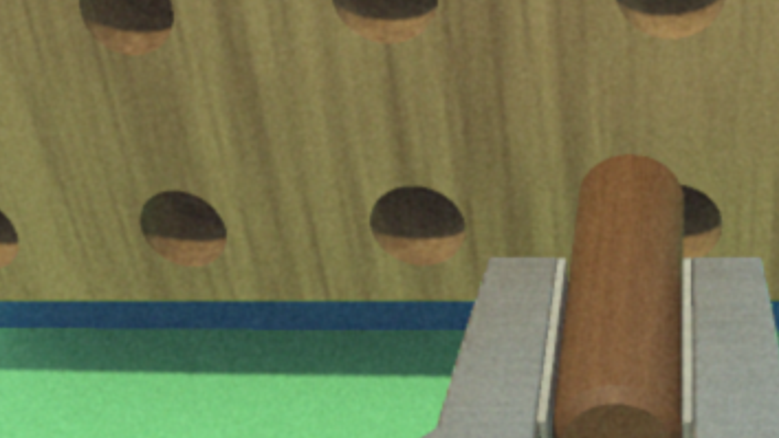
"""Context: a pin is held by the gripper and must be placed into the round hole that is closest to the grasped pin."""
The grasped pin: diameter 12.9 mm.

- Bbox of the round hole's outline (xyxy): [622, 184, 722, 264]
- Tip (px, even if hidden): (631, 193)

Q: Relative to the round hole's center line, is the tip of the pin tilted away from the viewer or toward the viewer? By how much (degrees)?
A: Away, 1°

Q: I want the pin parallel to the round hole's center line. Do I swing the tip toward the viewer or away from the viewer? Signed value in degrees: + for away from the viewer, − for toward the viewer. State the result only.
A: -1
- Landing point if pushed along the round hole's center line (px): (633, 157)
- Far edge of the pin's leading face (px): (630, 227)
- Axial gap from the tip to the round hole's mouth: 8.1 mm
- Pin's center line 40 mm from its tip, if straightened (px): (617, 422)

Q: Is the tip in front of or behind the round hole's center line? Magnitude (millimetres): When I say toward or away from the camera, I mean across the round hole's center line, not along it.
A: In front, 10.5 mm

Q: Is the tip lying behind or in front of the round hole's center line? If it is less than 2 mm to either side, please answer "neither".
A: In front

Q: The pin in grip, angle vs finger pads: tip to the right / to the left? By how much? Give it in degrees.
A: 0°

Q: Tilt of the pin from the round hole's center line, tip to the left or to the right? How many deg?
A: 0°
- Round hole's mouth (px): (672, 225)
